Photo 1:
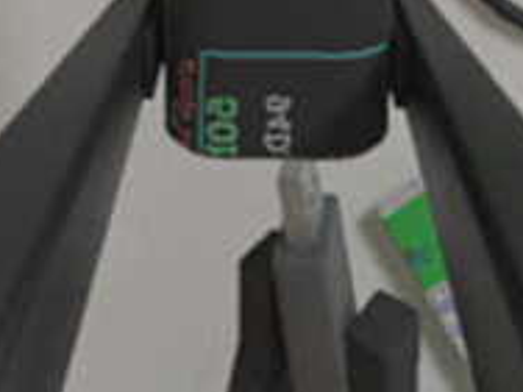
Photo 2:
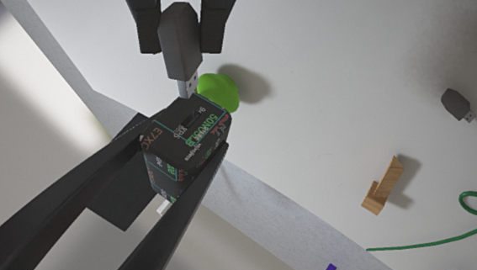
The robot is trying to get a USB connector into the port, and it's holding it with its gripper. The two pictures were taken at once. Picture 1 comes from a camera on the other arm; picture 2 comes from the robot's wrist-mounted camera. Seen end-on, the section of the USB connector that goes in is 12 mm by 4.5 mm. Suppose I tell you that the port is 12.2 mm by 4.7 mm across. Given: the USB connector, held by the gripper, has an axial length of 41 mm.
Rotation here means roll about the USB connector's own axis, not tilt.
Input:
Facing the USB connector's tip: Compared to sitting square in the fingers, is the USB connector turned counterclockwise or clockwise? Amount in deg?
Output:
25° counterclockwise
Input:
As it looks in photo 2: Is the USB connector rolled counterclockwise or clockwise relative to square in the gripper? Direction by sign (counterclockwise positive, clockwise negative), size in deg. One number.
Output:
-25
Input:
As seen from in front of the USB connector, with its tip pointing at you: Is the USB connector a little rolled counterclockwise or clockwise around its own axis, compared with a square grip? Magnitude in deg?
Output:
25° counterclockwise
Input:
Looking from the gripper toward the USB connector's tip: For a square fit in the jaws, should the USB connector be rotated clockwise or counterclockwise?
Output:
counterclockwise
